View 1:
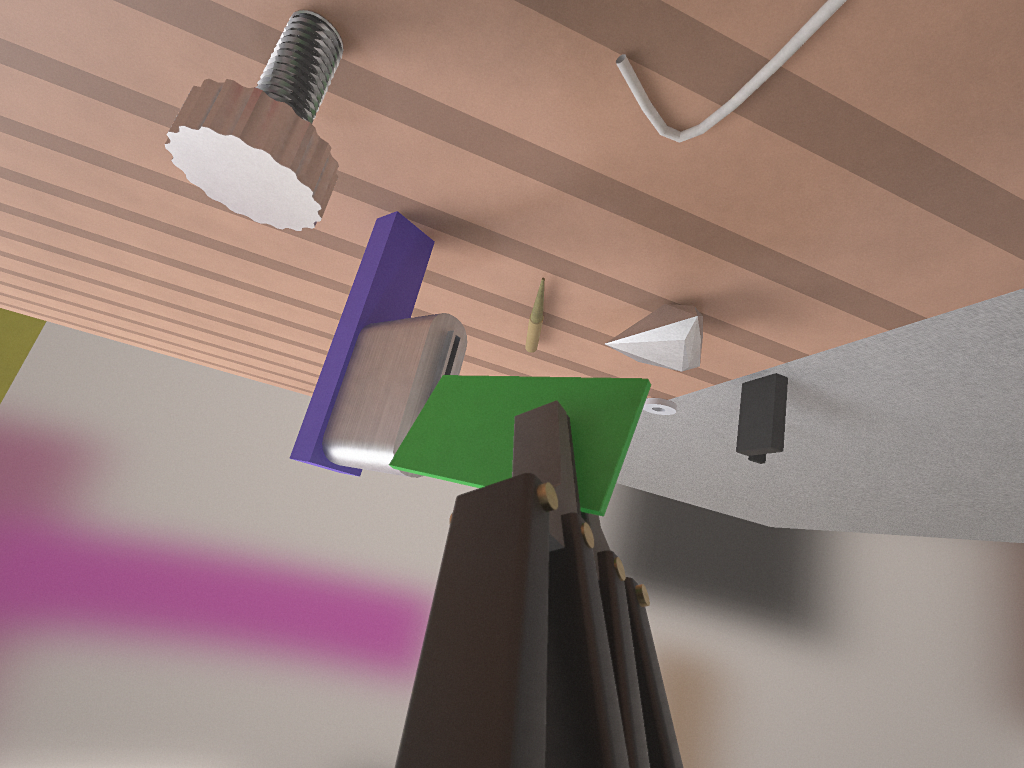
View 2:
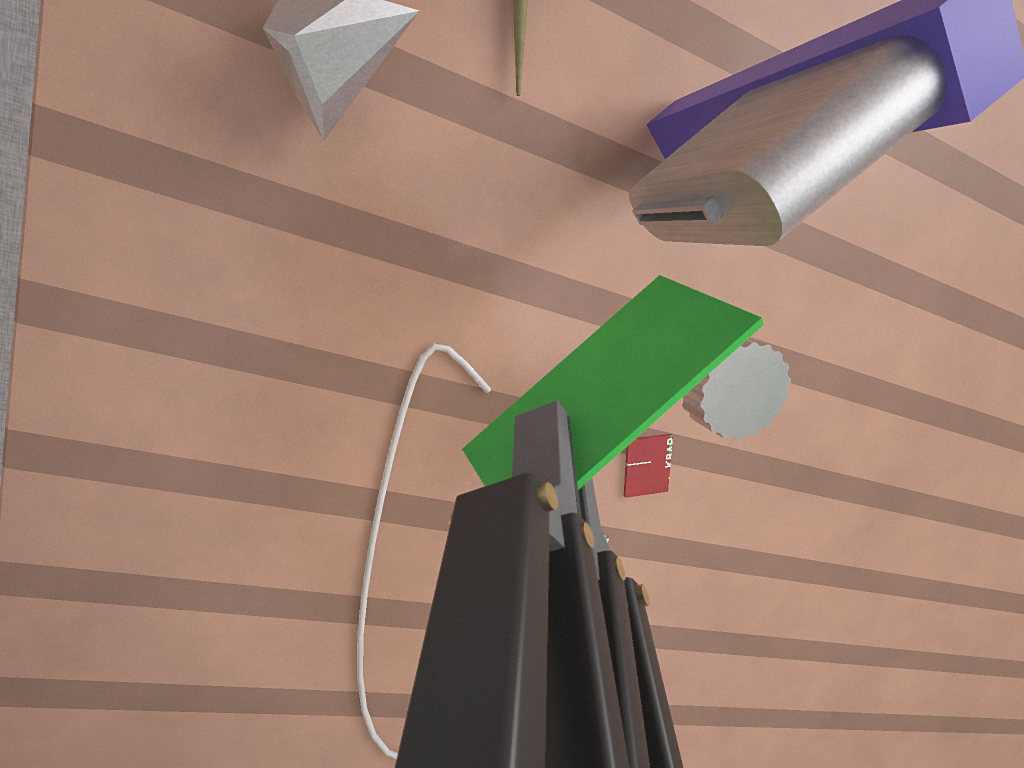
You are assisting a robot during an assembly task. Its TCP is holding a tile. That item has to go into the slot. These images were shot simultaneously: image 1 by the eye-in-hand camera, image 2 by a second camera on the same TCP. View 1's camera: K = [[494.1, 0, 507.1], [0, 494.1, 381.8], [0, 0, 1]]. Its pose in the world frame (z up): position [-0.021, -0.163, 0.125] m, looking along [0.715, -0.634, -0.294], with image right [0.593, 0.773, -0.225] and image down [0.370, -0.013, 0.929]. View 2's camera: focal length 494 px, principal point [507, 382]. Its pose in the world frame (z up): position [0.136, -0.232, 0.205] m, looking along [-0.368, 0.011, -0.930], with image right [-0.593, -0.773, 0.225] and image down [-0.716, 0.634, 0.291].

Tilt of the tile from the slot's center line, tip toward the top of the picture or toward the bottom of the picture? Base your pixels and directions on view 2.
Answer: Up
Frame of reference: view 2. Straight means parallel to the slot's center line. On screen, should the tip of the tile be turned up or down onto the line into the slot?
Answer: down
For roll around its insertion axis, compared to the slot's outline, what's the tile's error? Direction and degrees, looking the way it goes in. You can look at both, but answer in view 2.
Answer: Clockwise 16°
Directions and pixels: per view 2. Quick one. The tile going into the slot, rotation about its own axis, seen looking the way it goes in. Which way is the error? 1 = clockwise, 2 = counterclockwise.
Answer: 1
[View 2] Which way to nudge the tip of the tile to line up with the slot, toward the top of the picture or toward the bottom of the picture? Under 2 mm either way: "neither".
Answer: Up
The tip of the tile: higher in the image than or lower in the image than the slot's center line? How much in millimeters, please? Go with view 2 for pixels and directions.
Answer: Lower, 22.5 mm
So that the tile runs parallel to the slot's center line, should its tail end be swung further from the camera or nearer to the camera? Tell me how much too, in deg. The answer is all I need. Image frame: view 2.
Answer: Further, 2 degrees
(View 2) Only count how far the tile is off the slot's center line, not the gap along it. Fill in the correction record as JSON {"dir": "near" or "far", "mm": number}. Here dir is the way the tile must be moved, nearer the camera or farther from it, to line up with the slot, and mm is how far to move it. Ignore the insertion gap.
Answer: {"dir": "far", "mm": 12.5}
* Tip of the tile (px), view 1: [418, 419]
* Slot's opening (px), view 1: [446, 378]
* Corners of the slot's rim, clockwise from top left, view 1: [455, 334], [460, 337], [436, 425], [430, 422]
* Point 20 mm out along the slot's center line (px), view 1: [487, 377]
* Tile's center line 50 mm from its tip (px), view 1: [547, 434]
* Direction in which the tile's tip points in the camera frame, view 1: [-0.75, -0.02, 0.66]
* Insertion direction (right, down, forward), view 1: [-0.77, 0.01, 0.63]
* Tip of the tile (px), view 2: [706, 296]
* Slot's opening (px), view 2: [667, 216]
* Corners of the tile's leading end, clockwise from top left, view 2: [659, 274], [762, 316], [764, 324], [662, 280]
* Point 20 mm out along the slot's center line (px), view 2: [610, 263]
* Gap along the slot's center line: 10.8 mm
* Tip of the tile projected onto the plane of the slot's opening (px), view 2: [741, 268]
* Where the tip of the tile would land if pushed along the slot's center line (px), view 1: [396, 418]
